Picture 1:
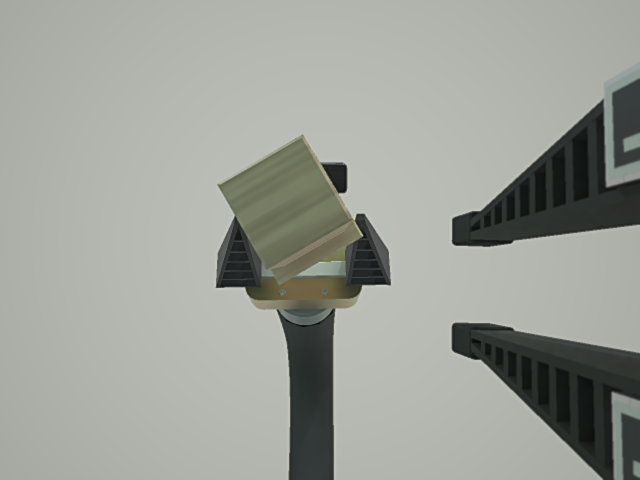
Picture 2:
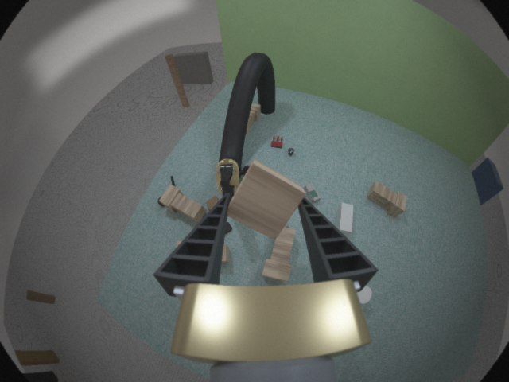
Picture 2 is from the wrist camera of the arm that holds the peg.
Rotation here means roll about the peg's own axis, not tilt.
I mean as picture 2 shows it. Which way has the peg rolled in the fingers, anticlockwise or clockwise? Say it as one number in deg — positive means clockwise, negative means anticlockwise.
29

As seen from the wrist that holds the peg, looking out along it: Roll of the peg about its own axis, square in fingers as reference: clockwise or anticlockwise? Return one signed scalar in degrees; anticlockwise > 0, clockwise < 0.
-29

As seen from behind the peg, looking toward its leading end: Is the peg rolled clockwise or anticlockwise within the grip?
clockwise

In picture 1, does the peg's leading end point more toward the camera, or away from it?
toward

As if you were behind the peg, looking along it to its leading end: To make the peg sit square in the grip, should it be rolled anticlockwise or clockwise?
anticlockwise
